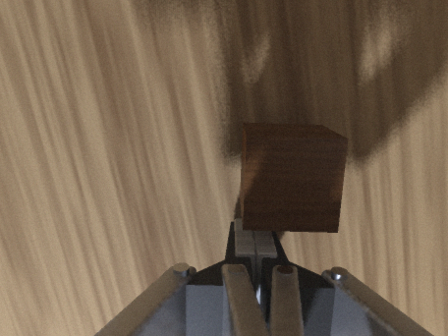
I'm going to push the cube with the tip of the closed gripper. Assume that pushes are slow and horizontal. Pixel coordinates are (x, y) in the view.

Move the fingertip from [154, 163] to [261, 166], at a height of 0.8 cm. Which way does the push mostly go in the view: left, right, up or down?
right

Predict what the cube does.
It slides along with almost no turn.
